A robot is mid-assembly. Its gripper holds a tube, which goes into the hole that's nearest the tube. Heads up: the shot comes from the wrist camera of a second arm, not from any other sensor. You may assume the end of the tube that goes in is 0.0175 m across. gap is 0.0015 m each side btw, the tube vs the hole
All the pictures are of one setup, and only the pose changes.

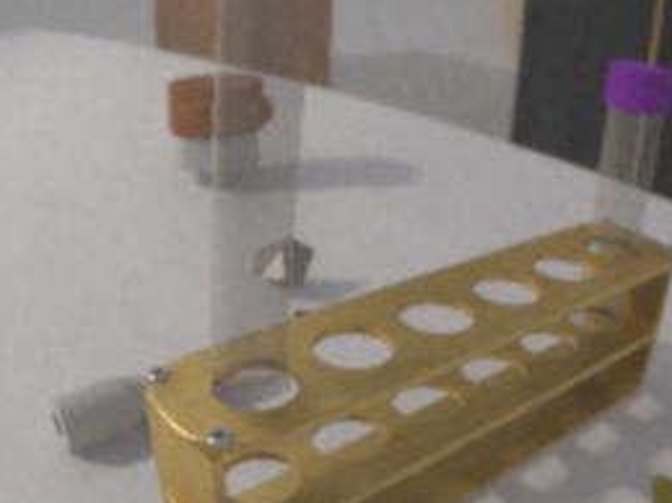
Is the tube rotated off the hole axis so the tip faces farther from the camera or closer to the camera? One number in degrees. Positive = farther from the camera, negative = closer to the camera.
-2.6
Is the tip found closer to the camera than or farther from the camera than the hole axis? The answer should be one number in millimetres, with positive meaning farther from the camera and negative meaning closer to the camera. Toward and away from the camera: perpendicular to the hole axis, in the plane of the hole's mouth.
4.1
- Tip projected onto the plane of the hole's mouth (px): (249, 373)
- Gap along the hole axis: 1.1 mm

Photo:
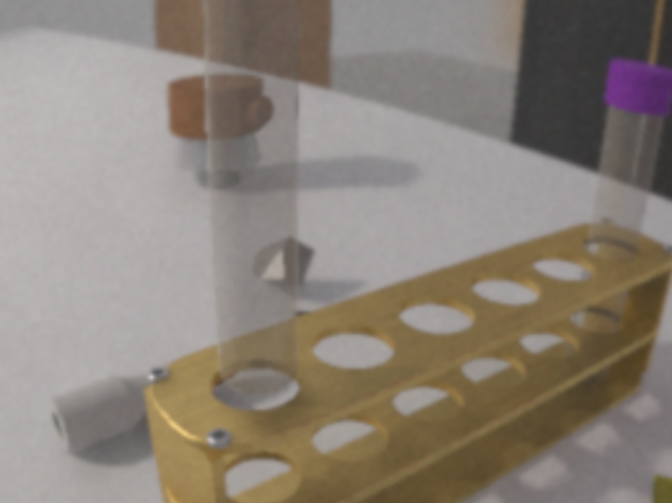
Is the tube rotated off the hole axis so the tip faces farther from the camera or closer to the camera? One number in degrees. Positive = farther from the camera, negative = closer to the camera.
-0.5
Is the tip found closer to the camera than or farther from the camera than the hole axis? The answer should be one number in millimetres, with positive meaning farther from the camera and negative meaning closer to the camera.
0.7
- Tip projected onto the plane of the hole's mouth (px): (259, 381)
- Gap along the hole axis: 1.9 mm

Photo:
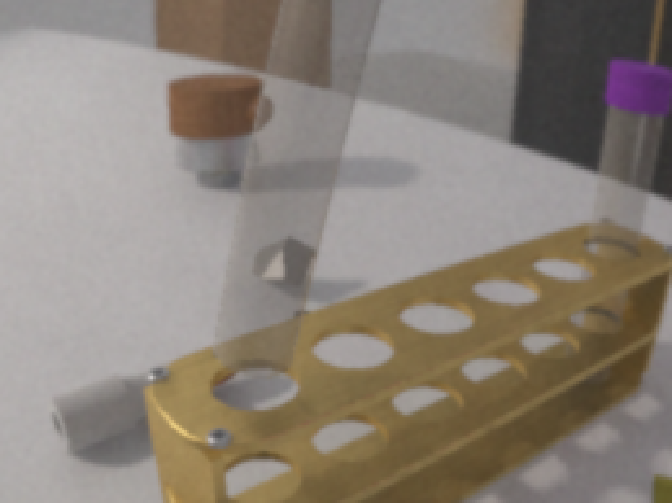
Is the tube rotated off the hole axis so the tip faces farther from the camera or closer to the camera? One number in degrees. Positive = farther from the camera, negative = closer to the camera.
-3.0
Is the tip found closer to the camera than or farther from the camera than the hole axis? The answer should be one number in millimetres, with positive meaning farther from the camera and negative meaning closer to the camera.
-3.4
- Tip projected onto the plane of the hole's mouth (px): (253, 392)
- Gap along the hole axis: 8.9 mm
